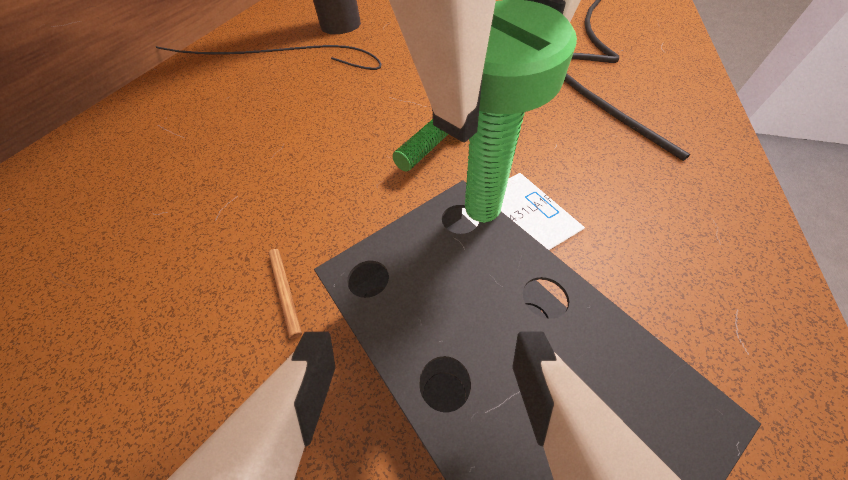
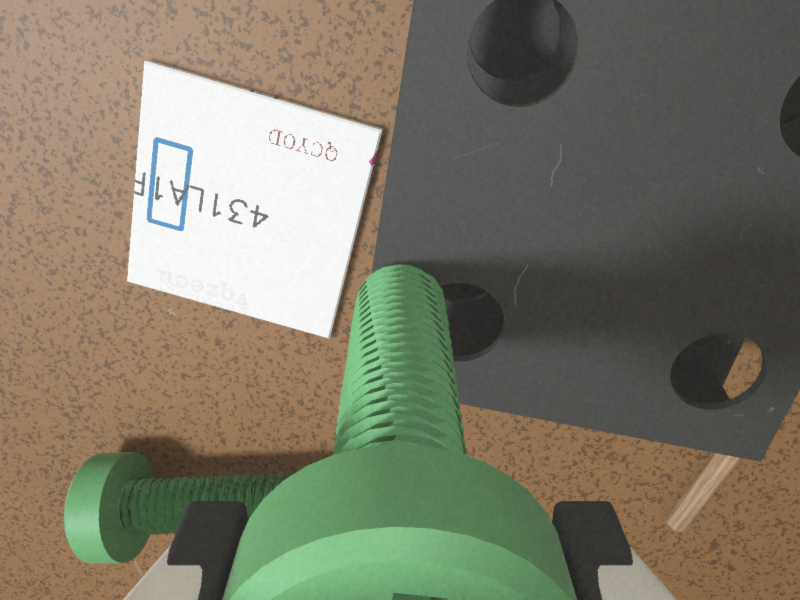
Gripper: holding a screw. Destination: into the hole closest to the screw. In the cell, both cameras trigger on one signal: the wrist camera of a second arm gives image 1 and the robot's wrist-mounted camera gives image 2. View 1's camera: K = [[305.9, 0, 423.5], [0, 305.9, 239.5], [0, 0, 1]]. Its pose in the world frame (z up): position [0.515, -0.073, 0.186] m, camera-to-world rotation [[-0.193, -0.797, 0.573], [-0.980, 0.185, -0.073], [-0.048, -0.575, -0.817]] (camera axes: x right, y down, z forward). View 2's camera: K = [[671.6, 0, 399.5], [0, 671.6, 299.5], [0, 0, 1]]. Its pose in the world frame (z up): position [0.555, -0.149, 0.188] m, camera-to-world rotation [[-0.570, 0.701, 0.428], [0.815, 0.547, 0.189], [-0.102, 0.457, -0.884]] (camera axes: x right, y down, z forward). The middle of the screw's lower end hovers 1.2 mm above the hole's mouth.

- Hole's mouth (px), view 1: (460, 218)
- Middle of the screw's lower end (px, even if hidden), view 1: (482, 208)
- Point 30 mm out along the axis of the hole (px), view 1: (463, 177)
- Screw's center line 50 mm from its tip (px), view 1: (493, 137)
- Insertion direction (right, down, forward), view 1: [0.05, 0.58, 0.82]
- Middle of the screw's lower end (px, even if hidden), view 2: (399, 303)
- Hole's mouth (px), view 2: (458, 323)
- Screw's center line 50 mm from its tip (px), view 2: (399, 440)
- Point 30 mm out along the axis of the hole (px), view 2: (455, 402)
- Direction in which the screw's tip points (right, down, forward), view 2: [0.00, -0.41, 0.91]
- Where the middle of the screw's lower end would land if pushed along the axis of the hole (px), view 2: (400, 301)
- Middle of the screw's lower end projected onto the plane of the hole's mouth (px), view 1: (482, 209)

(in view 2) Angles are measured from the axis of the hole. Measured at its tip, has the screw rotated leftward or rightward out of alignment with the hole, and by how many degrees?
Leftward, 6°

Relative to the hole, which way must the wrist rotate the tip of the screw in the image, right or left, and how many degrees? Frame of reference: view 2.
Right, 6 degrees

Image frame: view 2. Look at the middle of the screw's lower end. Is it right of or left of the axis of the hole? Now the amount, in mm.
Left, 14 mm

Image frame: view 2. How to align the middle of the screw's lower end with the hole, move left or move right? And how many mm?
Right, 14 mm

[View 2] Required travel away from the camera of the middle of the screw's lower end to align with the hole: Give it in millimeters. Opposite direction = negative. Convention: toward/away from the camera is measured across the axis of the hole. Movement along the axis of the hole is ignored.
4

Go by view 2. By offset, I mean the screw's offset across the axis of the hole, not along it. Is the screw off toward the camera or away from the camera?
toward the camera

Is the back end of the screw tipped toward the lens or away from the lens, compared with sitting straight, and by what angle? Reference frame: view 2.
Toward the lens, 4°

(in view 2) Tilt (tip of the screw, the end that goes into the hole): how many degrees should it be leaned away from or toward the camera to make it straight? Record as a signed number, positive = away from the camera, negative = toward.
-4°
